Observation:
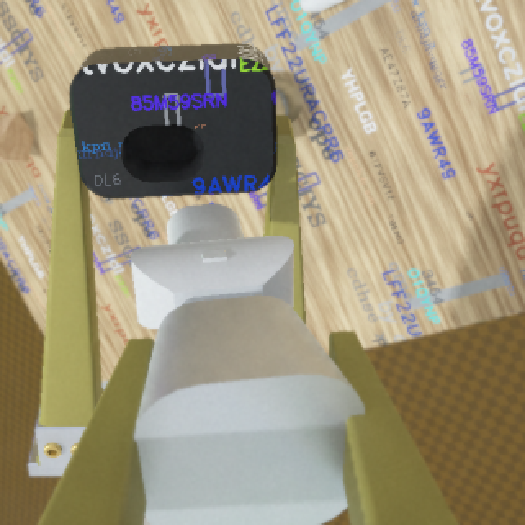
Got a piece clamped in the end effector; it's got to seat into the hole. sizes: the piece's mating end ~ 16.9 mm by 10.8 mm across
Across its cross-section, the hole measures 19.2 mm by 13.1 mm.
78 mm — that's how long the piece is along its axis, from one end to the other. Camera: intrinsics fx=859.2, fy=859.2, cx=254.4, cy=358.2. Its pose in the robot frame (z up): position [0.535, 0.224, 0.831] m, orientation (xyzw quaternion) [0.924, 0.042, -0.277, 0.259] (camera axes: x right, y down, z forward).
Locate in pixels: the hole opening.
[163, 153]

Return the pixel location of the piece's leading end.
[202, 223]

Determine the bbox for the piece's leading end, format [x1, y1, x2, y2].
[170, 203, 234, 242]

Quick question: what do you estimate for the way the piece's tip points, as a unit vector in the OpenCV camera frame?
[-0.15, -0.61, 0.78]

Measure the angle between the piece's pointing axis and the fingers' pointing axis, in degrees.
10.1

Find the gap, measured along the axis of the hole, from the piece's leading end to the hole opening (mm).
6

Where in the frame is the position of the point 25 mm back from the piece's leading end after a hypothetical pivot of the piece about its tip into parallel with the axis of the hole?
[202, 267]

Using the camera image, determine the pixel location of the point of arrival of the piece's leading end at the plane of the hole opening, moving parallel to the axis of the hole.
[202, 213]

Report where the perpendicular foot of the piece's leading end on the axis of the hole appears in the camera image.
[161, 162]

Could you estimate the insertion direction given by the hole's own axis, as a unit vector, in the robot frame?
[-0.58, 0.00, -0.82]

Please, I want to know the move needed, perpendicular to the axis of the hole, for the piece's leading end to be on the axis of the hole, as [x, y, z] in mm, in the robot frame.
[-6.2, 15.0, 4.4]

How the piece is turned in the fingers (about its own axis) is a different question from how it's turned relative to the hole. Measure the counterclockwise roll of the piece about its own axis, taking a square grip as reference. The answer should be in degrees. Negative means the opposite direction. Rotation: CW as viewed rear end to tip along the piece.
-0.6

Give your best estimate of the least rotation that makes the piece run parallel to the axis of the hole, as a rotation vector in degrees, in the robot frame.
[-7, -5, 5]

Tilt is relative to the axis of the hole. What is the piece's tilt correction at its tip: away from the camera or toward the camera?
The tip needs 7.6° away from the camera.

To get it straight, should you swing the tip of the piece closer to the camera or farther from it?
farther

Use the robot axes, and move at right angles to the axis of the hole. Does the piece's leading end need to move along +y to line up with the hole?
yes

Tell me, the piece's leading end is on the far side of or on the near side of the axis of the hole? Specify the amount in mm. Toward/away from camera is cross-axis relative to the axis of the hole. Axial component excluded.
13 mm to the far side

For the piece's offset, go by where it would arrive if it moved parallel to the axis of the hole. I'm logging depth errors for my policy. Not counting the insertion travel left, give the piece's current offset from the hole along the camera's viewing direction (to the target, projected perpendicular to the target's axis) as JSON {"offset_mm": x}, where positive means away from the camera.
{"offset_mm": 13}

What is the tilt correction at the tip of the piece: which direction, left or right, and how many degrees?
Right, 6.4°

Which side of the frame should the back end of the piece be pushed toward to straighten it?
Left
